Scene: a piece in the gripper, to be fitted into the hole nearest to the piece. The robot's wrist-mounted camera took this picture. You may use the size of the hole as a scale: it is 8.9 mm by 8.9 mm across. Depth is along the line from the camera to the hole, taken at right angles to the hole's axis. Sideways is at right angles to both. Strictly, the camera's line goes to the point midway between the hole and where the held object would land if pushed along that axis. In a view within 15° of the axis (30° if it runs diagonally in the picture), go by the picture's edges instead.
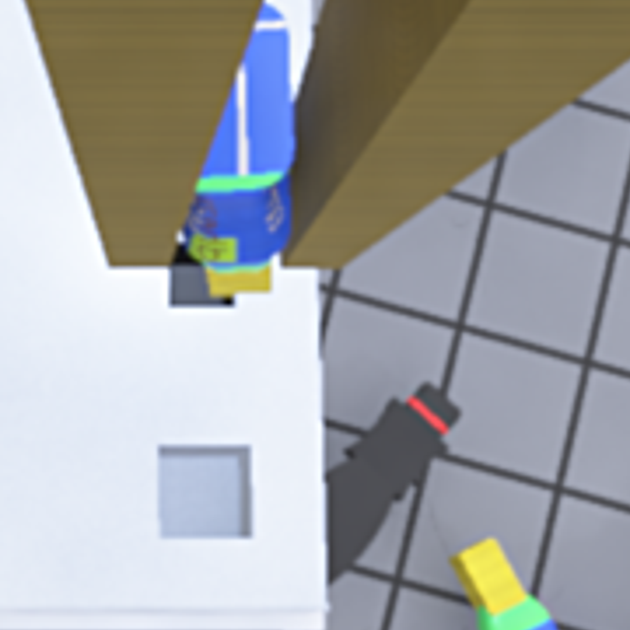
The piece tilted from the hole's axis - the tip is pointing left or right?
right

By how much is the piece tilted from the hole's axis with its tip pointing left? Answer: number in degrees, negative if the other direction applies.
-10

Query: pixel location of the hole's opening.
[202, 274]

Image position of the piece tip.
[240, 266]

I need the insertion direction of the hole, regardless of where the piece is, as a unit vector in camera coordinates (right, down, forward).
[-0.03, 0.14, 0.99]

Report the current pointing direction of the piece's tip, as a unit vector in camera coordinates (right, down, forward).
[0.16, 0.17, 0.97]

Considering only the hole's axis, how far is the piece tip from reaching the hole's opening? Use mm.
6.1 mm

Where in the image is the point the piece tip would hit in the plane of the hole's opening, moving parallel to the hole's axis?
[233, 280]

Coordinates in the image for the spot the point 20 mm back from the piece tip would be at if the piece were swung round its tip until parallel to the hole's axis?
[270, 214]
